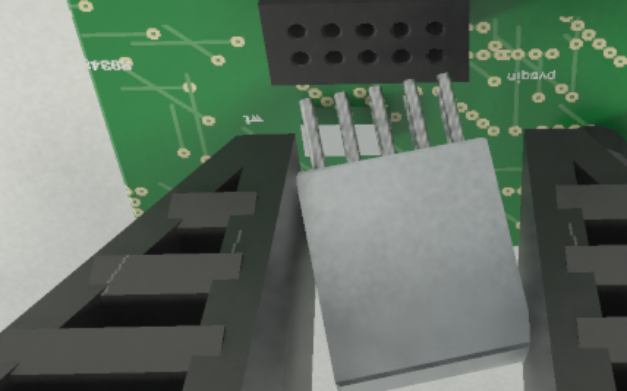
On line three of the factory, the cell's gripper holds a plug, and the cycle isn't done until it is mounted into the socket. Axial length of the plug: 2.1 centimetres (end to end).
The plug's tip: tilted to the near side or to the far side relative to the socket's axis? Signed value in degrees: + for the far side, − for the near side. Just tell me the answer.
-25

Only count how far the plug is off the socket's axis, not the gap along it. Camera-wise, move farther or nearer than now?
Nearer

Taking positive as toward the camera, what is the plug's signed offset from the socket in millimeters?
-2.0 mm

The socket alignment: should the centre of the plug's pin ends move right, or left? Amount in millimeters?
0.8 mm left

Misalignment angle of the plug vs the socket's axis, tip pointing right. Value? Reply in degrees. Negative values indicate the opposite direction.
-14

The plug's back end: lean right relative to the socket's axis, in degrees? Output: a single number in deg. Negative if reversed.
+14

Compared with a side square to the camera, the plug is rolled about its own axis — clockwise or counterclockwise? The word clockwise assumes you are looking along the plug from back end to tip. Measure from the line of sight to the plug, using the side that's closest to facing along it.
Clockwise

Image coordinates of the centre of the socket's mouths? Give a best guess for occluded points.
[367, 44]

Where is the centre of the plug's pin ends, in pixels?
[375, 95]

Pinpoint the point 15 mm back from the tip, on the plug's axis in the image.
[417, 287]

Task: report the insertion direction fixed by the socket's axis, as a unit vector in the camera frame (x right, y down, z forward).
[-0.02, -0.74, 0.67]

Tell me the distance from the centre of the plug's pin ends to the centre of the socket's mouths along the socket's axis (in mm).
3.4

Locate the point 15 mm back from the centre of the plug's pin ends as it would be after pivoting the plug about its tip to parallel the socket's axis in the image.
[368, 247]

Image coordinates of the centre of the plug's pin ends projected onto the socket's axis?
[365, 74]
